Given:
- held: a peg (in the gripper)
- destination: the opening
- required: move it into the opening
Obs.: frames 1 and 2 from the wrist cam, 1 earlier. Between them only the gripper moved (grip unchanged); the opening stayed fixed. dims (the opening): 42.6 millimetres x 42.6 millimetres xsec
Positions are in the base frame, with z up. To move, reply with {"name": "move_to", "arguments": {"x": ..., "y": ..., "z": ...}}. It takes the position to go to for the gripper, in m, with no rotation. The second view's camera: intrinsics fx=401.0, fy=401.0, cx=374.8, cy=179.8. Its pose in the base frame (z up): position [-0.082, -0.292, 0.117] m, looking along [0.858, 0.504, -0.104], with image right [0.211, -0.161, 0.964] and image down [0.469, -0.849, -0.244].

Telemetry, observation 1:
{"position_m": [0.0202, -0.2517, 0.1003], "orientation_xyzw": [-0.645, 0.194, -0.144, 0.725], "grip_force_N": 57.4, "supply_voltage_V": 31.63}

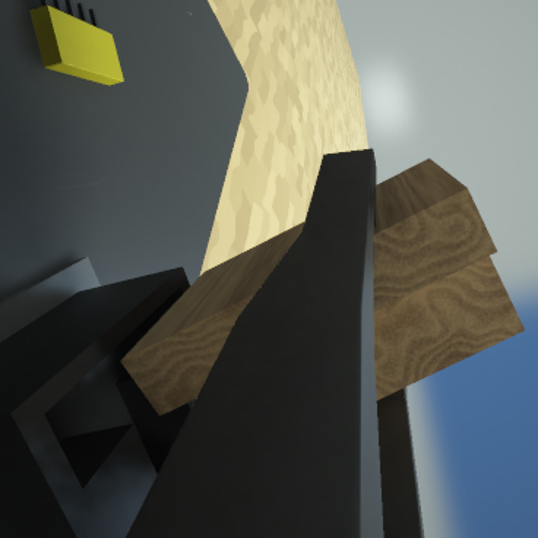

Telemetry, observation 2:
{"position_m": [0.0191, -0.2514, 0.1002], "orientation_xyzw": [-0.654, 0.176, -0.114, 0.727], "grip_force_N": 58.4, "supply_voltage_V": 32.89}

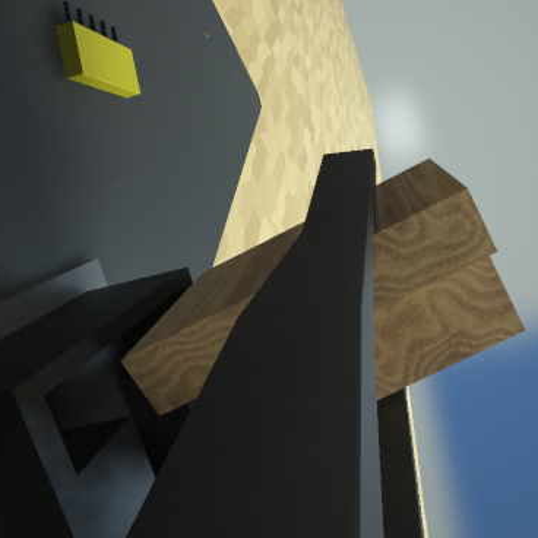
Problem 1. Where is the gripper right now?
[0.0191, -0.2514, 0.1002]

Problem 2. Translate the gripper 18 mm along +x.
{"name": "move_to", "arguments": {"x": 0.0371, "y": -0.2514, "z": 0.1002}}

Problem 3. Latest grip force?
58.4 N
